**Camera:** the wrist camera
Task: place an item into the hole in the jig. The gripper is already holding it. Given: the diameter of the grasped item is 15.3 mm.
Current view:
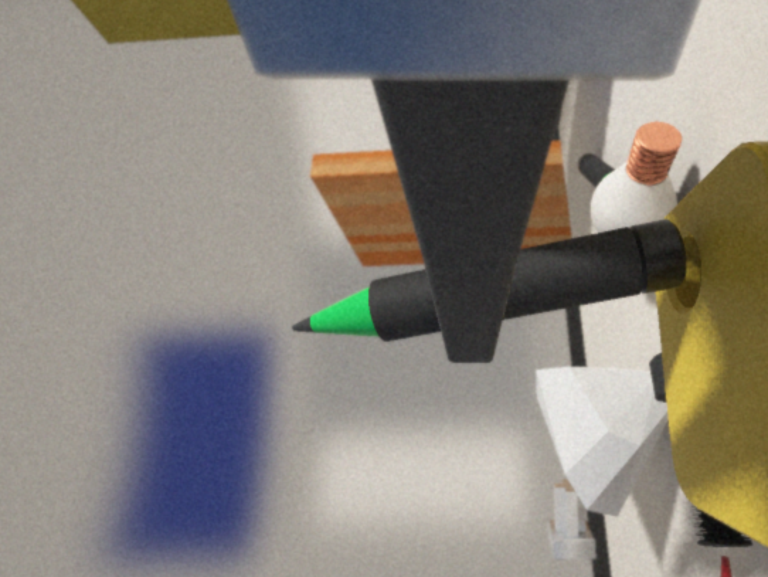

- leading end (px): (675, 252)
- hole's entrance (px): (681, 272)
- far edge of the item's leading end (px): (665, 253)
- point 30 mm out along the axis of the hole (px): (550, 277)
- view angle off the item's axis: 73 degrees
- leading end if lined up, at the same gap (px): (665, 272)
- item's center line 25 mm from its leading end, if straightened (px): (559, 257)
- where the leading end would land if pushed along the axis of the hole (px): (692, 251)
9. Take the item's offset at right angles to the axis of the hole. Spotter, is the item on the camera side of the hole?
Yes
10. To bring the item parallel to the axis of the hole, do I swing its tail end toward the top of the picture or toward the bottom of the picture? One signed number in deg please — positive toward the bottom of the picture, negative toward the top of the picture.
-9
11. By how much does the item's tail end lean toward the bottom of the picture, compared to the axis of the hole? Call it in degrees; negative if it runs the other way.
9
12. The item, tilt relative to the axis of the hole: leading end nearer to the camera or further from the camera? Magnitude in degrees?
5 degrees nearer
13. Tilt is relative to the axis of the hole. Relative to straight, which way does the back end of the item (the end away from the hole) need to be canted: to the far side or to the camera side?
Camera side
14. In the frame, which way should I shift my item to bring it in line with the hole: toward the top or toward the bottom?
bottom
